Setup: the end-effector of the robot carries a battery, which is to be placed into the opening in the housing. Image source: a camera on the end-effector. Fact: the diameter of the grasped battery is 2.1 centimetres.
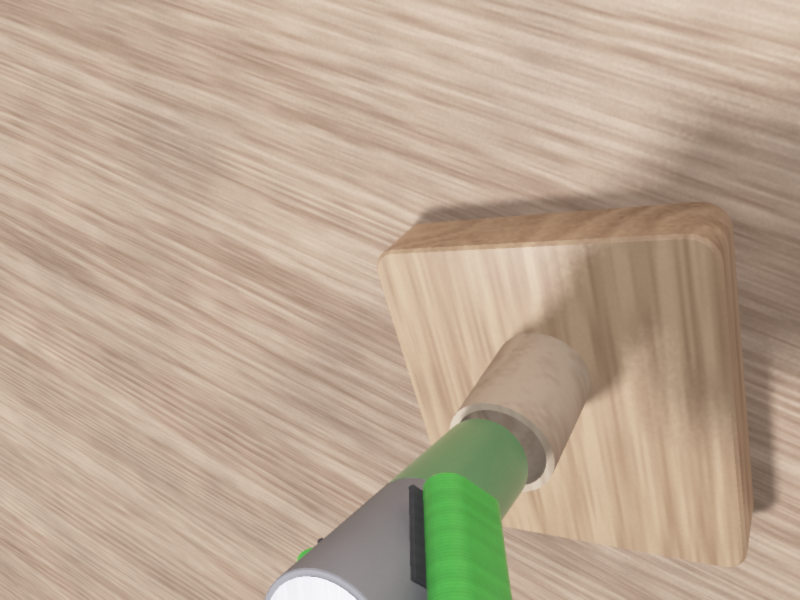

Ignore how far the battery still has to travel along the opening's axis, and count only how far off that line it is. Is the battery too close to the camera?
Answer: Yes.

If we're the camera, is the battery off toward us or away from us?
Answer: toward us

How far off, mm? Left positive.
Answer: 1.7 mm

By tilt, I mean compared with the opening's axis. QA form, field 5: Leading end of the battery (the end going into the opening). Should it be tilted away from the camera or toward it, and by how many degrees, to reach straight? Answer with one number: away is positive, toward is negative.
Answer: -21°
